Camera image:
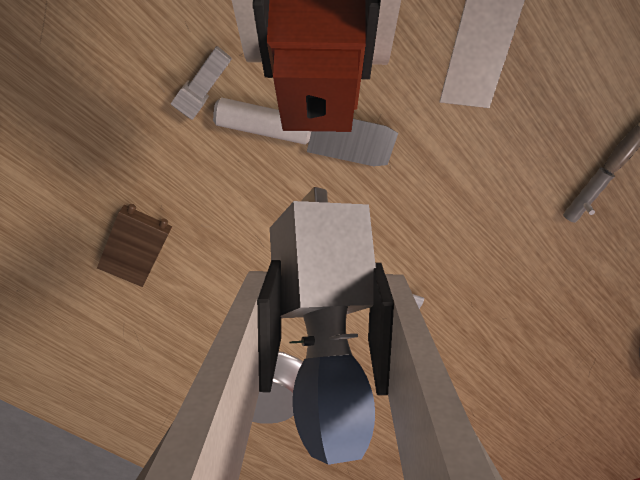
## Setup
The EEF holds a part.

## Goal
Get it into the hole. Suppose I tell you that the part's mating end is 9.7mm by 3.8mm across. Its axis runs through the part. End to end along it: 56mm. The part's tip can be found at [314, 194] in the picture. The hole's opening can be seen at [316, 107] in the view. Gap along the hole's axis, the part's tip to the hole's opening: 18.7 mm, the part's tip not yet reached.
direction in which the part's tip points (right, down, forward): [-0.08, -0.96, 0.26]
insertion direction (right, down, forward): [0.02, -0.96, 0.27]
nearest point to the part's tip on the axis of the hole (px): [313, 184]
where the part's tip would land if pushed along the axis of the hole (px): [316, 121]
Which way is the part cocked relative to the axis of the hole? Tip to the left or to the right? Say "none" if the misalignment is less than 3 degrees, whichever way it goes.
left
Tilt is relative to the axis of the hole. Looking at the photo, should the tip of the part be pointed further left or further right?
It should be pointed further right.
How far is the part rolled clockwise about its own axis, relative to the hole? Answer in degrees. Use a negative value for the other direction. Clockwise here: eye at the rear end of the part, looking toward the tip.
21
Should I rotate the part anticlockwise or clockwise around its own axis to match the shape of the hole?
anticlockwise
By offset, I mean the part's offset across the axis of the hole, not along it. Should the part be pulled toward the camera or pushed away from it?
pulled
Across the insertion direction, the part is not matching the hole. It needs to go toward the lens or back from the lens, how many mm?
Toward the lens, 6.4 mm.
